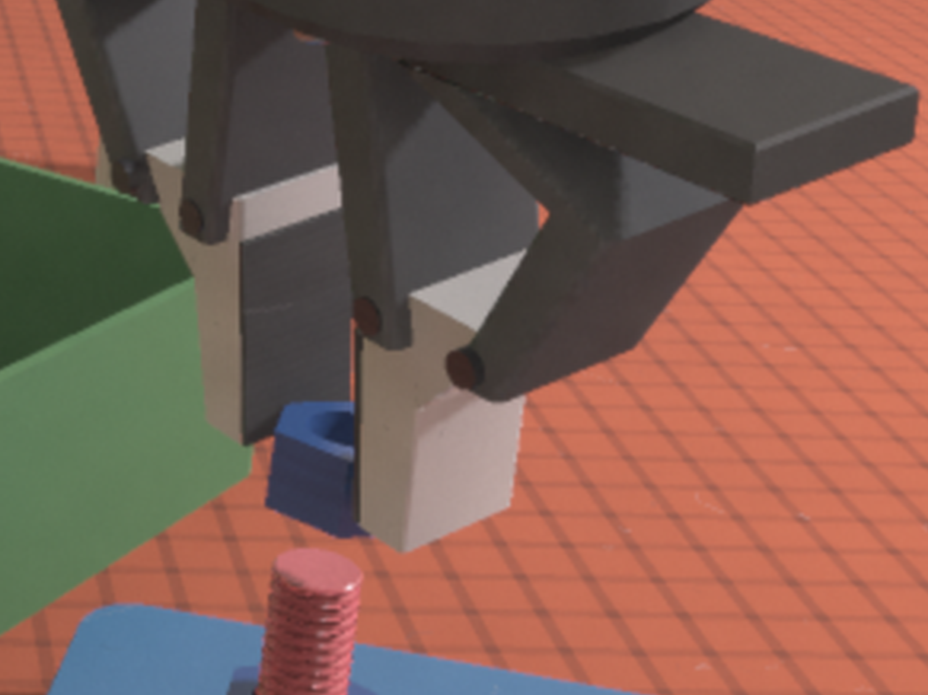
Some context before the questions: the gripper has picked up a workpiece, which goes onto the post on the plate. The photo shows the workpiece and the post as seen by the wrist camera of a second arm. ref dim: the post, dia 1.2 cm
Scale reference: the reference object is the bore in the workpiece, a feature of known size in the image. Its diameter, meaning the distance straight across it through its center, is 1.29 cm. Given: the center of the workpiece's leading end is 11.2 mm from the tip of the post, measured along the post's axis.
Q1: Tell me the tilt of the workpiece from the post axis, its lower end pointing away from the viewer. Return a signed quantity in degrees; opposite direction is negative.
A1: -4
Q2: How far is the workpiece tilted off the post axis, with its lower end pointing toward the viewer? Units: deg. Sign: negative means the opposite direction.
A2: +4
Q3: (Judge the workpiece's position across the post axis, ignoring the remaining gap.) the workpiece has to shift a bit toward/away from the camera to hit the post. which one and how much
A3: away, 3.8 mm
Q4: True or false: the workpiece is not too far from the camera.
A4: True
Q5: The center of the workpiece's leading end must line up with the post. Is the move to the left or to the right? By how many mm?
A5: 2.6 mm left
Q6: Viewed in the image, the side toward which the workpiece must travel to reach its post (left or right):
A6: Left
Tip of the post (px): [317, 568]
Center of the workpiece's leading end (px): [346, 506]
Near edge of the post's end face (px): [314, 589]
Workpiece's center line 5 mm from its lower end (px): [352, 469]
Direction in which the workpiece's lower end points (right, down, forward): [-0.10, 0.96, 0.28]
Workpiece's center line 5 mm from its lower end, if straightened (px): [351, 470]
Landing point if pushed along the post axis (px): [336, 585]
